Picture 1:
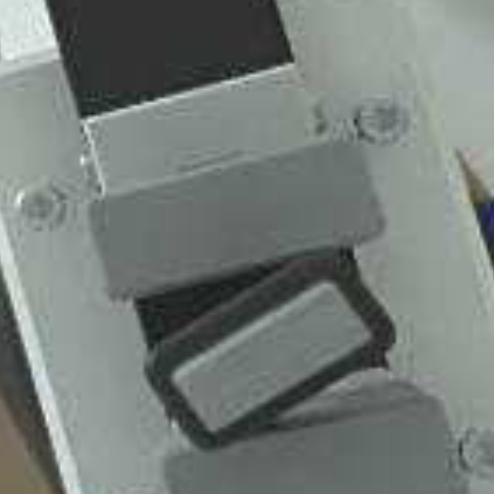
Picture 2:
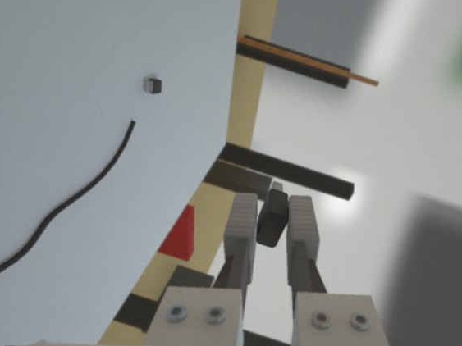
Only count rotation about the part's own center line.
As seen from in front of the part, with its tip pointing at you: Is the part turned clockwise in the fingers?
no

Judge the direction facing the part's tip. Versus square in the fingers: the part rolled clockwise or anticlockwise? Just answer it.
anticlockwise

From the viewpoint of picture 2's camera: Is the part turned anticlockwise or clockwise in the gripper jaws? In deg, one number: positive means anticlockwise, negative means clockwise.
-19

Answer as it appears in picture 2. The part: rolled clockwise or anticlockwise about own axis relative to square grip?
clockwise
